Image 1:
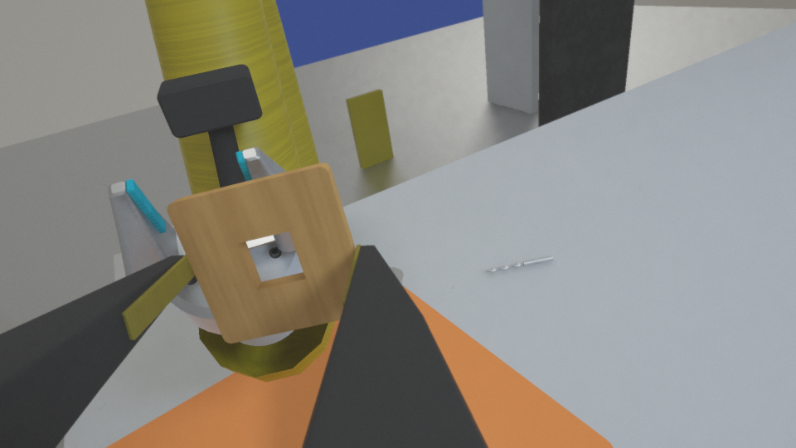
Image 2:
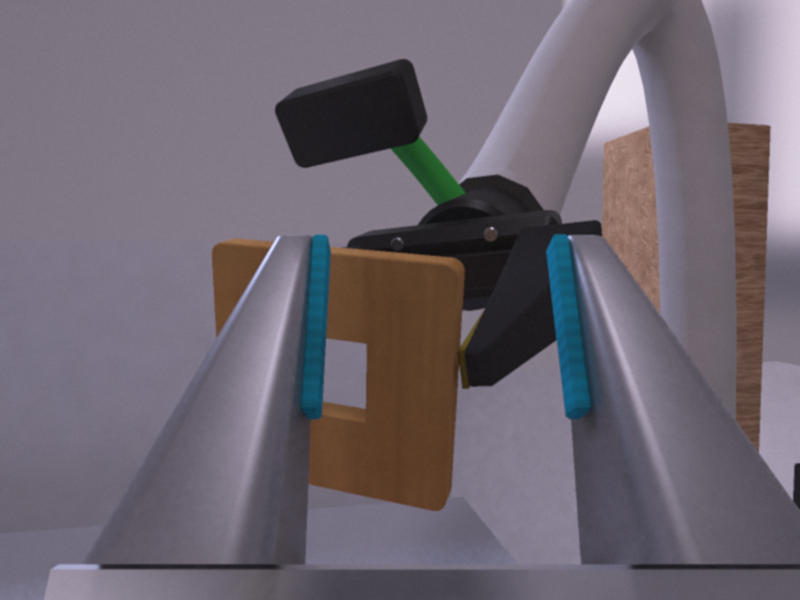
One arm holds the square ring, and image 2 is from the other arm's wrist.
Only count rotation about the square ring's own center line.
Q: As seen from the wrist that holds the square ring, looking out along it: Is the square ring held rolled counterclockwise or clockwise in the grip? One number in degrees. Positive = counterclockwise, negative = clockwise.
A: 11

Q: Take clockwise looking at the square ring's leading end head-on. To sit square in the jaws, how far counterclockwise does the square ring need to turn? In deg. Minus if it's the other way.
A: 11
